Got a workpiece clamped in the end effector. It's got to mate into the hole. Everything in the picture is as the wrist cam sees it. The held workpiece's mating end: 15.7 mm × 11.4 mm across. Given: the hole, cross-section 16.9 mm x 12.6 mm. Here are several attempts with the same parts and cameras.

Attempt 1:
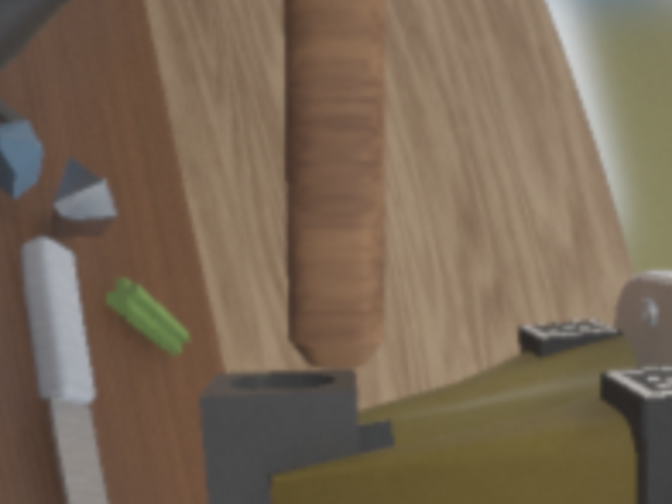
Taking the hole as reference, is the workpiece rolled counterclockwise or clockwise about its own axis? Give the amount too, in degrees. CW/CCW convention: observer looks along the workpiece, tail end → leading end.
0°
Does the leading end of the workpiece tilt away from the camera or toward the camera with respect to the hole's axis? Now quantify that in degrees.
away, 2°
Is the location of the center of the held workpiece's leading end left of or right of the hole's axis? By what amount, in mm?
right, 8.9 mm
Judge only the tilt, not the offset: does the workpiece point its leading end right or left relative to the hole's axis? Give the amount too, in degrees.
left, 1°
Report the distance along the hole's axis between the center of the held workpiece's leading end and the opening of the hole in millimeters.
1.8 mm

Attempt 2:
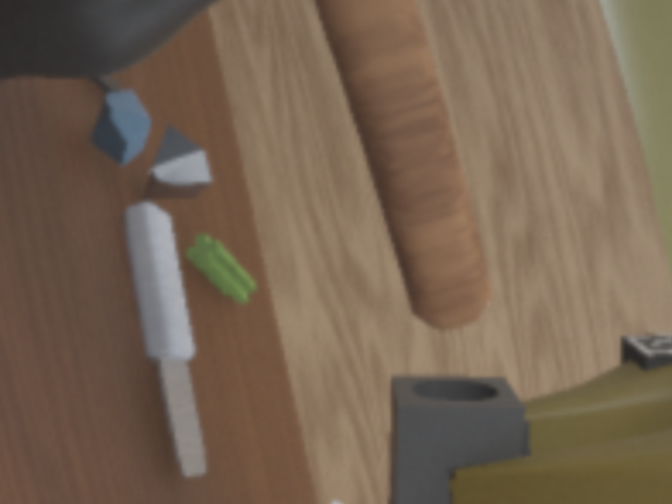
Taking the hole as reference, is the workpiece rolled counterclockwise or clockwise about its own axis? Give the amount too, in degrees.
counterclockwise, 6°
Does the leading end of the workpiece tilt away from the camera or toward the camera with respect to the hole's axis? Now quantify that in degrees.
away, 15°
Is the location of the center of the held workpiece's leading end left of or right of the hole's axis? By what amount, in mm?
left, 0.4 mm
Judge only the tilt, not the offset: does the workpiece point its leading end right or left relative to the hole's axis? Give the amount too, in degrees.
right, 15°
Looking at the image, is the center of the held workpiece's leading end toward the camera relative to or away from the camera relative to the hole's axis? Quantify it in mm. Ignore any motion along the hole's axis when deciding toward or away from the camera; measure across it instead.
away, 1.7 mm
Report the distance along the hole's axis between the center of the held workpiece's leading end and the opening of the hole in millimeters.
13.6 mm

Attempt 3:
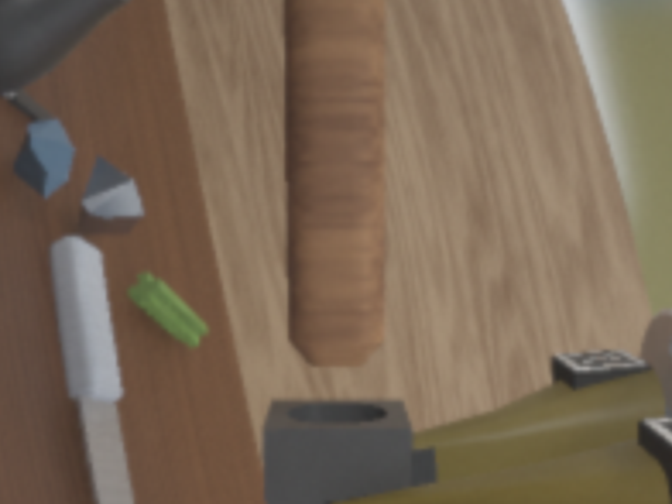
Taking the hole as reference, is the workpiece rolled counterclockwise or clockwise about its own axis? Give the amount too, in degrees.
0°
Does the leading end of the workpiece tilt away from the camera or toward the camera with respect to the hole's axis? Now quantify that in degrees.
0°
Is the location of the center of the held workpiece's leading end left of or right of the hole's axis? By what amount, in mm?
0.0 mm
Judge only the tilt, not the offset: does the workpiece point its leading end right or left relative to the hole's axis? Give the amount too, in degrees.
0°
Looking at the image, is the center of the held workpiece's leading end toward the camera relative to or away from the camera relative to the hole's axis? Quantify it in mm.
0.0 mm
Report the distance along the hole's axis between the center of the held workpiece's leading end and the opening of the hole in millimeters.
8.5 mm
